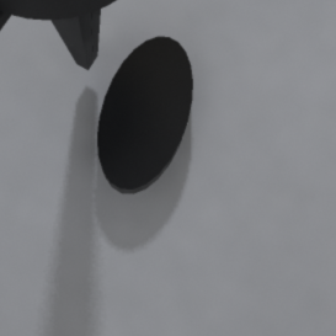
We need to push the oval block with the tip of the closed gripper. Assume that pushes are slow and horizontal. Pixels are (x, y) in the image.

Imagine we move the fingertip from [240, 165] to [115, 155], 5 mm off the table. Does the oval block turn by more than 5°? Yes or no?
Yes
